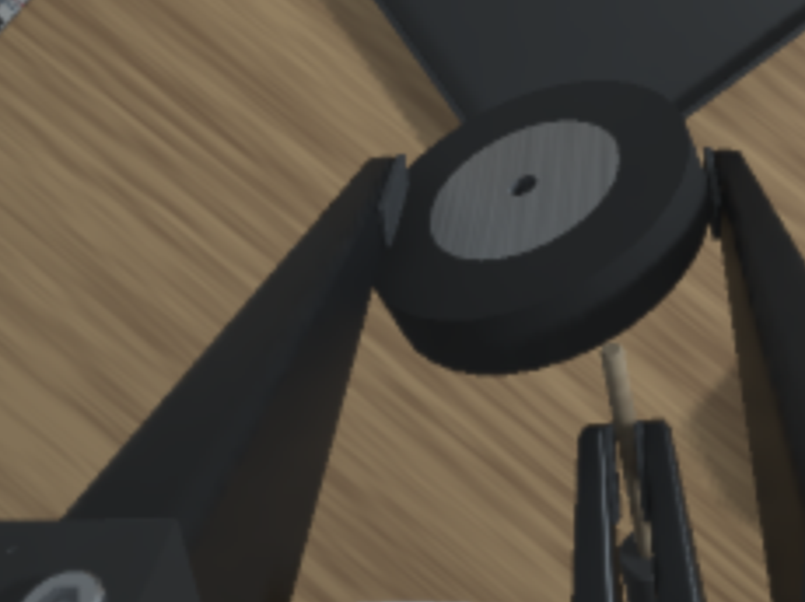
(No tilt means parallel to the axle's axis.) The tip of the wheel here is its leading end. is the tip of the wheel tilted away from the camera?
yes
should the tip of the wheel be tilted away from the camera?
no
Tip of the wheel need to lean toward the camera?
Yes
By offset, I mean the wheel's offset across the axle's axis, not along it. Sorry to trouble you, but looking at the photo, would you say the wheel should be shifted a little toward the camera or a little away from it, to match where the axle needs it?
away
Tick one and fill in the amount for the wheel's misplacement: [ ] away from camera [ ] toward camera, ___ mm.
Toward camera, 4 mm
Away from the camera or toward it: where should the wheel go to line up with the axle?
Away from it
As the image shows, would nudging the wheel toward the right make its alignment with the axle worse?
No
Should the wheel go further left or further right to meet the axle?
right
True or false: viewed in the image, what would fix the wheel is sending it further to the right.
True
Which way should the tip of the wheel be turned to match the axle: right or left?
Left
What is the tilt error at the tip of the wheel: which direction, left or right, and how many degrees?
Right, 12°
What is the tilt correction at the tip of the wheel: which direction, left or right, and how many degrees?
Left, 12°
